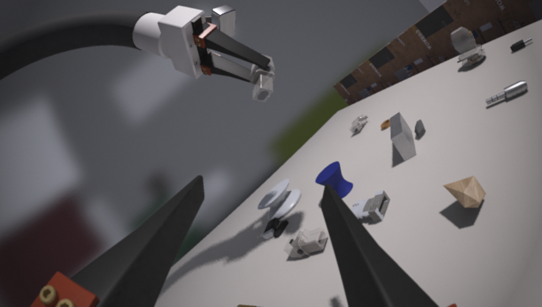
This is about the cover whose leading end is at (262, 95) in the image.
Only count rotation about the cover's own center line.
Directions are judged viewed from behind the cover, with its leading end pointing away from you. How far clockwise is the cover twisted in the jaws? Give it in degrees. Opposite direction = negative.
-20

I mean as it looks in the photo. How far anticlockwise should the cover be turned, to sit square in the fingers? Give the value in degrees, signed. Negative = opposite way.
20

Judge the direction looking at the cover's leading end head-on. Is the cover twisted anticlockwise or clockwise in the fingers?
Clockwise

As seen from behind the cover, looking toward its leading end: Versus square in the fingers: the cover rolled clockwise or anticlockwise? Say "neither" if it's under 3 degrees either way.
Anticlockwise
